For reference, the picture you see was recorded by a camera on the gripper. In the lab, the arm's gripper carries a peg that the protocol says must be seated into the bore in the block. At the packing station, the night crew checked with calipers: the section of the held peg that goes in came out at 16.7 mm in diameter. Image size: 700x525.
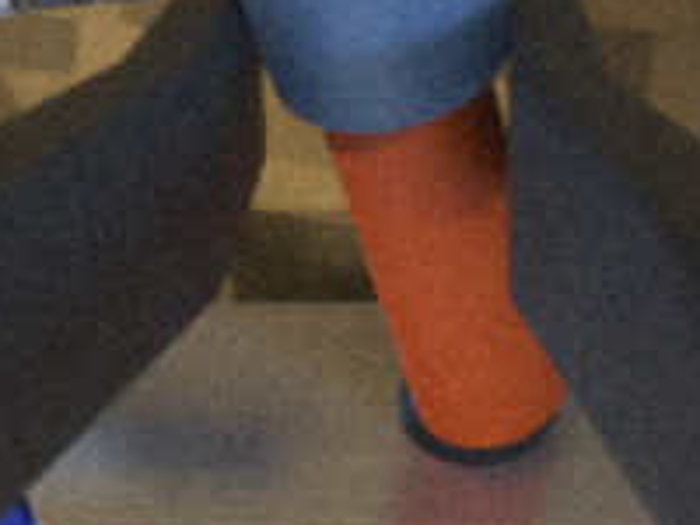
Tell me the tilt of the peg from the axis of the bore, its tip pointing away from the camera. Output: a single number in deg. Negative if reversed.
-1
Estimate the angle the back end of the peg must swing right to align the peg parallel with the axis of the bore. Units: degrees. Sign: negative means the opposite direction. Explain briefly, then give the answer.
Tip at (489, 385)
50 mm back along its center line: (385, 27)
If it were straight, that would be at (483, 21)
The difference has a component of 98.1 px left
At about 11.08 px/mm, that's 98.1 / 11.08 = 8.9 mm
Its back end leans asin(8.9 / 50) = 10° that way, so its tip points right
=> 10
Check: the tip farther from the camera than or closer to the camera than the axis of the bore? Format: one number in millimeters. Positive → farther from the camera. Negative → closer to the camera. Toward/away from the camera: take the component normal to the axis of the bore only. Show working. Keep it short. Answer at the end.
Tip at (489, 385), bore at (477, 400)
Gap along the axis ≈ 2.8 mm
Pushed straight in, it lands at (489, 401)
Its miss has a component of 1.4 px closer to the camera
Scale that way ≈ 7.25 px/mm
Offset = 1.4 / 7.25 = 0.2 mm
=> -0.2
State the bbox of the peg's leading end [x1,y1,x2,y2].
[414, 326, 565, 448]
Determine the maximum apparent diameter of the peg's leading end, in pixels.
154
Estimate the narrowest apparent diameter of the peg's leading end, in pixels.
117
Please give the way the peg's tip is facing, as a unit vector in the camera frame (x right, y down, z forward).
[0.19, 0.77, 0.61]
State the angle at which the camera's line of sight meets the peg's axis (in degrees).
41
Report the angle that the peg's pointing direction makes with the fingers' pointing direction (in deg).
71
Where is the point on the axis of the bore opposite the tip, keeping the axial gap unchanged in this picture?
(476, 383)
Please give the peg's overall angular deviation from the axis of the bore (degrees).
10
